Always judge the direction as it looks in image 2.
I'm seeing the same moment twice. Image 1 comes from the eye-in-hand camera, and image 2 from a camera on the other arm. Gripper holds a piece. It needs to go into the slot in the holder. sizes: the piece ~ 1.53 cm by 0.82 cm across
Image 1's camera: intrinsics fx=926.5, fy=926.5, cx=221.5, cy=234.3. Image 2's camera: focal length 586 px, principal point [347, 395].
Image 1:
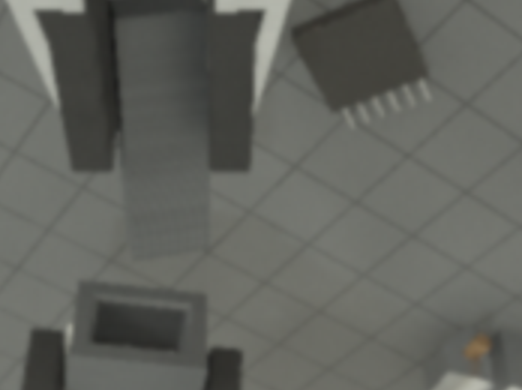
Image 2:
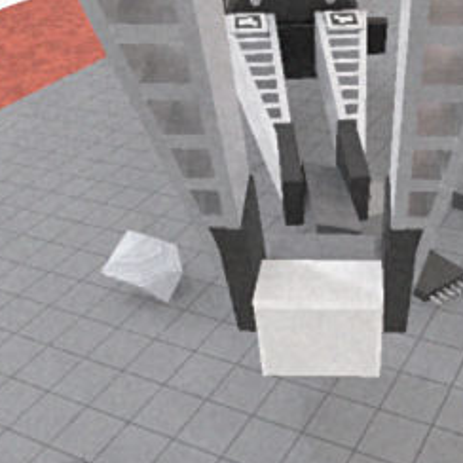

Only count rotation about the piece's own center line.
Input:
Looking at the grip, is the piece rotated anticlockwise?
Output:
no
